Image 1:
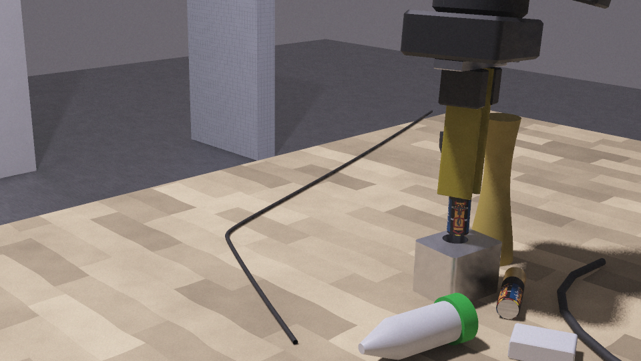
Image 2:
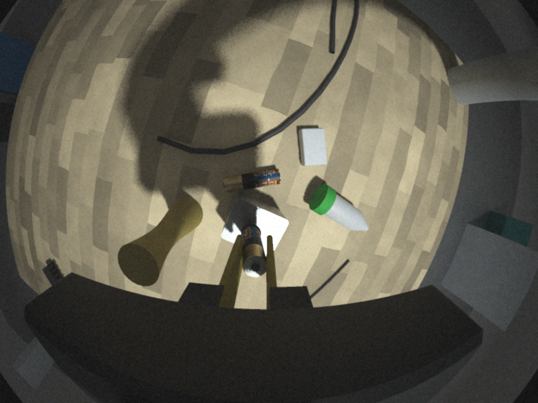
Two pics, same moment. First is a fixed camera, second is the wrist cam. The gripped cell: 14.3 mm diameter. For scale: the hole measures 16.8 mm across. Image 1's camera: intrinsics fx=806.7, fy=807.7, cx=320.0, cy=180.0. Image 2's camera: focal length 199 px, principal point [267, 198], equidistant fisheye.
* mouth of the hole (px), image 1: [455, 238]
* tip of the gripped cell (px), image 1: [457, 232]
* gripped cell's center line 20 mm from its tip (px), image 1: [459, 203]
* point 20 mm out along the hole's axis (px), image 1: [457, 209]
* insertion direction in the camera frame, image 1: [-0.02, 0.95, 0.31]
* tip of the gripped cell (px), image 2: [251, 234]
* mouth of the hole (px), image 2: [251, 233]
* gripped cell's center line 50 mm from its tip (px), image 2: [255, 267]
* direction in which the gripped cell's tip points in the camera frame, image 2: [-0.12, -0.19, 0.97]
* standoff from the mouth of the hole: 4.8 mm
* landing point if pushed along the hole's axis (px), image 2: [250, 232]
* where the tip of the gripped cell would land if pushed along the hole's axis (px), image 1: [457, 239]

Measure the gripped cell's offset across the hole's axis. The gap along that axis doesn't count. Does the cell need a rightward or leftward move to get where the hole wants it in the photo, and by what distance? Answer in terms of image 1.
Leftward, 1.2 mm

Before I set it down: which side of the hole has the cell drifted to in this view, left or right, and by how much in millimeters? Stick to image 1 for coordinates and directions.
Right, 1.2 millimeters
